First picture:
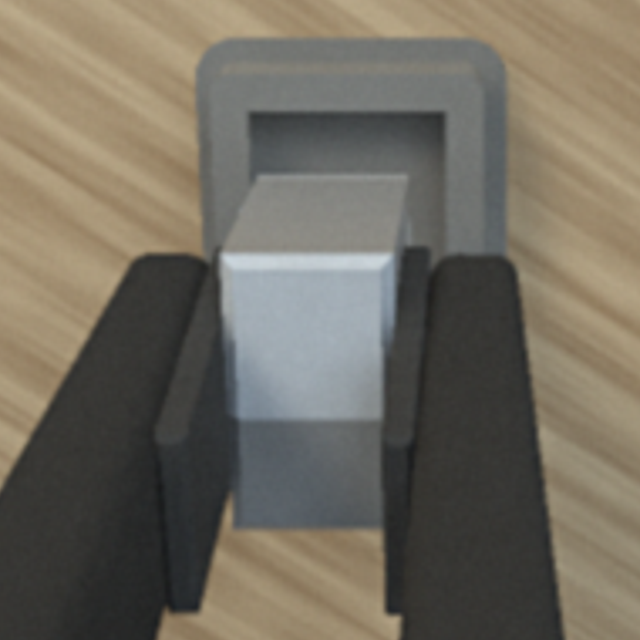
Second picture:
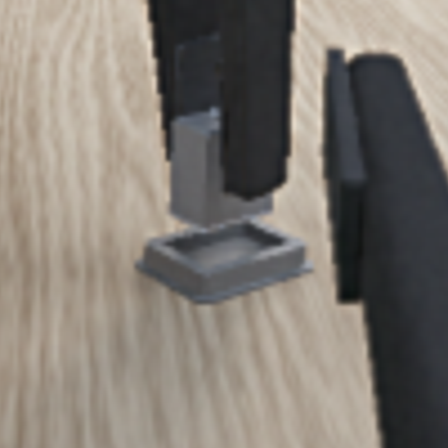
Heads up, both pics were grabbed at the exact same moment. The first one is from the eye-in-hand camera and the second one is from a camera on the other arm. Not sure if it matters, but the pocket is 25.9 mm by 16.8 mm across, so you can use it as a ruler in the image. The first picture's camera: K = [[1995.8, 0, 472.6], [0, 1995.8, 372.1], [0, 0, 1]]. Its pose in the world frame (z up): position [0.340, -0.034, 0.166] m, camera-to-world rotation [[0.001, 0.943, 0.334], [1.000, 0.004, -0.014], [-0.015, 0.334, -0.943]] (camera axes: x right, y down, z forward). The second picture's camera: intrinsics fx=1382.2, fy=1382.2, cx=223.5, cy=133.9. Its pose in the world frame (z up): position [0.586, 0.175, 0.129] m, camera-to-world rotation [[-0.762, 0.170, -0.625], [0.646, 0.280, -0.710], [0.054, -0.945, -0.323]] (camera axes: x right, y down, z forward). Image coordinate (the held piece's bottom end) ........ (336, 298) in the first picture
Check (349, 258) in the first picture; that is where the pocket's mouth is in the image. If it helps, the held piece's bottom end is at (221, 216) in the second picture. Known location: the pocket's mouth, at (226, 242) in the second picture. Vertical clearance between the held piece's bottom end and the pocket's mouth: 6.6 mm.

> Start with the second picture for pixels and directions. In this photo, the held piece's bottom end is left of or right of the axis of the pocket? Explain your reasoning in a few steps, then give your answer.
Leading end at (221, 216), pocket at (226, 242)
Gap along the axis ≈ 6.6 mm
Pushed straight in, it lands at (219, 243)
Its miss has a component of 7.0 px left
Scale that way ≈ 4.29 px/mm
Offset = 7.0 / 4.29 = 1.6 mm
So: Left
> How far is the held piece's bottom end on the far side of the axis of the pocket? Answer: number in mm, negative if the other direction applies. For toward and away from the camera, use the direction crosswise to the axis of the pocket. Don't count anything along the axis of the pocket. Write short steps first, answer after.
The second picture: leading end at (221, 216), pocket at (226, 242)
The first picture: leading end at (336, 298), pocket at (349, 258)
Let g be the gap along the axis, d the offset away from the second picture's camera, and s the offset to the right in the second picture
s ≈ -1.6 mm
In the second picture it looks 5.8 mm out along the axis: 0.92 g + 0.4 d = 5.8
In the first picture it looks -0.2 mm across the axis (right is positive): -0.9 d + 0.44 s = -0.2
Solving: g = 6.5 mm, d = -0.6 mm
So: -0.6
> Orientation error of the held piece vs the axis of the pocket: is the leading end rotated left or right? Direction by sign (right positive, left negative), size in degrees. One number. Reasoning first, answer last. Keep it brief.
Leading end at (221, 216)
10 mm back along its center line: (223, 176)
If it were straight, that would be at (223, 176)
The difference has a component of 0.0 px right
At about 4.36 px/mm, that's 0.0 / 4.36 = 0.0 mm
Its tail end leans asin(0.0 / 10) = 0° that way
So: 0
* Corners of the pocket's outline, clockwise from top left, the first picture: (247, 110), (445, 111), (447, 399), (258, 398)
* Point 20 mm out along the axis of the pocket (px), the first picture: (331, 331)
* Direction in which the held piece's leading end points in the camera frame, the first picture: [0.01, -0.33, 0.94]
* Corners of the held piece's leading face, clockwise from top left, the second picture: (173, 218), (238, 201), (267, 215), (202, 233)
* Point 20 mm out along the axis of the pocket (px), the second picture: (231, 162)
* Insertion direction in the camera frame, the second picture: [-0.05, 0.94, 0.32]
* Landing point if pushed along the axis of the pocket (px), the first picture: (342, 276)
